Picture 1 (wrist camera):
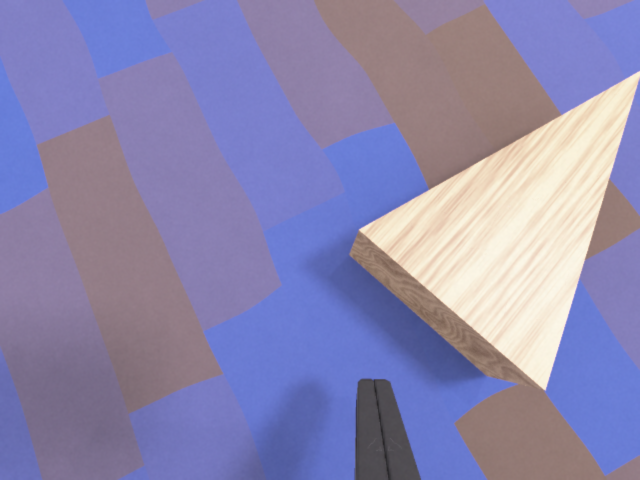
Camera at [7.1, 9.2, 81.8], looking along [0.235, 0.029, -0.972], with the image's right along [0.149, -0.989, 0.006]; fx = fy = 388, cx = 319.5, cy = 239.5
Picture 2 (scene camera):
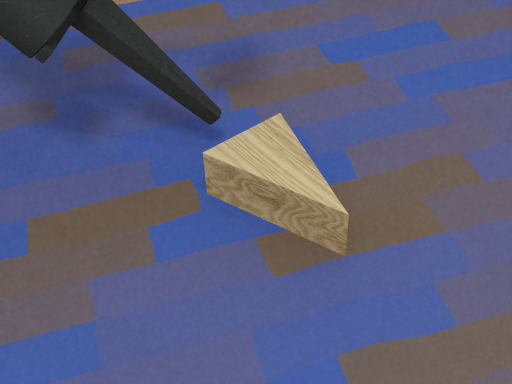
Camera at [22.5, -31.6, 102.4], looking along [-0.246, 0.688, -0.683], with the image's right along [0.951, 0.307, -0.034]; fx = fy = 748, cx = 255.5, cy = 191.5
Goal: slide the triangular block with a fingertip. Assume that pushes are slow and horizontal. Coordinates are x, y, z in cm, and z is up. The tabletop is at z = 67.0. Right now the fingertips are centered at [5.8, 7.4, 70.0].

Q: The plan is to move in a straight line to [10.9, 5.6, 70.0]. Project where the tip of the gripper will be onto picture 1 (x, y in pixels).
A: [449, 227]

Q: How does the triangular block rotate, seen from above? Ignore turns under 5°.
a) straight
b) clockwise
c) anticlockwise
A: b
